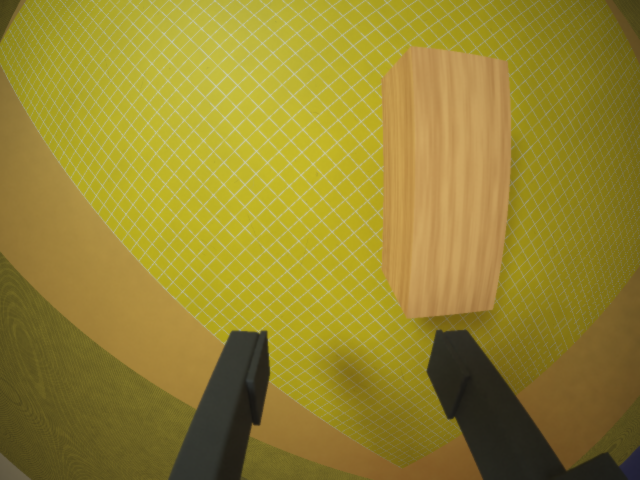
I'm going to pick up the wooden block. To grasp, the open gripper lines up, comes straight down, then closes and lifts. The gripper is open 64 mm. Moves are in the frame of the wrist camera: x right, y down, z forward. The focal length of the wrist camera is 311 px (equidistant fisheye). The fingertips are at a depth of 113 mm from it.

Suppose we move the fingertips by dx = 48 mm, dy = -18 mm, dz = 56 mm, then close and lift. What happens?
It's held firmly, and lifts cleanly.

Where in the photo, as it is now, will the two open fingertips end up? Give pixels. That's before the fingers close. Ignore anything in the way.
[371, 286] and [474, 284]

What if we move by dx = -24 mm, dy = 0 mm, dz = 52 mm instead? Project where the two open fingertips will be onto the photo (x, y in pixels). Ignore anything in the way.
[240, 317] and [356, 321]

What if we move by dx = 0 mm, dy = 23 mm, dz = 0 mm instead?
[271, 403] and [425, 400]

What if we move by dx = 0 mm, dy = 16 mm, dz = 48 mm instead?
[283, 348] and [399, 348]

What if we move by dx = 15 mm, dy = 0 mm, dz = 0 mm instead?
[307, 353] and [463, 348]

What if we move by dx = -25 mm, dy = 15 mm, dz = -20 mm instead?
[192, 405] and [375, 414]

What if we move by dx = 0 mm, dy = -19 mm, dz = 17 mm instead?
[273, 296] and [420, 297]

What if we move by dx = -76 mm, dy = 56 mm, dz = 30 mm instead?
[154, 412] and [261, 428]

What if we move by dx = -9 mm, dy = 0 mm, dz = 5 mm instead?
[249, 347] and [406, 348]
